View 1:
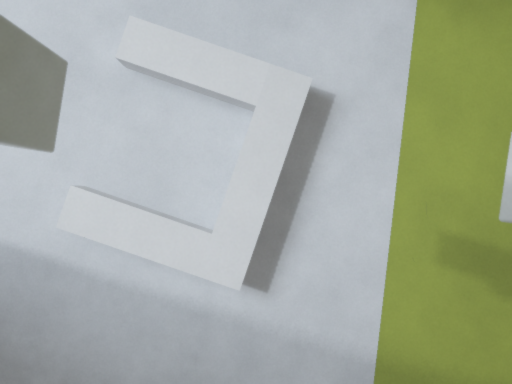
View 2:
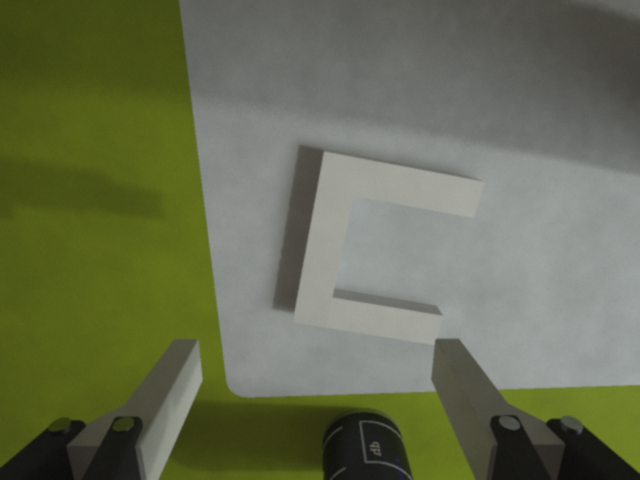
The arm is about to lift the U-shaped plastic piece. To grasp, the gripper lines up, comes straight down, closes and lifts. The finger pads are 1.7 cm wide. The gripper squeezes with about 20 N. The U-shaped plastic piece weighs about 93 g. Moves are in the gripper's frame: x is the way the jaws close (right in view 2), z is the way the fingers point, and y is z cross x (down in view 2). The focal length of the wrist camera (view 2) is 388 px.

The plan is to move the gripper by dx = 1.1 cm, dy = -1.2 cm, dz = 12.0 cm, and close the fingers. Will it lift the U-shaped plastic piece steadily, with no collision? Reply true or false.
false

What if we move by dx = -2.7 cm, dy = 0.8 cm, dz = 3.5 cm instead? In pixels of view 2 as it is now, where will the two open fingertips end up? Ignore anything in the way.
[163, 329] and [348, 329]

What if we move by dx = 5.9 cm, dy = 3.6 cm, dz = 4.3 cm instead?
[354, 370] and [521, 370]

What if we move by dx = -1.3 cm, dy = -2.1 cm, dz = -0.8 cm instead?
[144, 319] and [404, 319]

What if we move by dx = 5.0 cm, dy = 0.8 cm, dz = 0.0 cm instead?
[343, 380] and [570, 379]

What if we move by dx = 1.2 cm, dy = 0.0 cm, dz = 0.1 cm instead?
[235, 359] and [466, 358]

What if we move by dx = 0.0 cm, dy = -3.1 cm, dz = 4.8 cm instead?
[225, 236] and [408, 236]
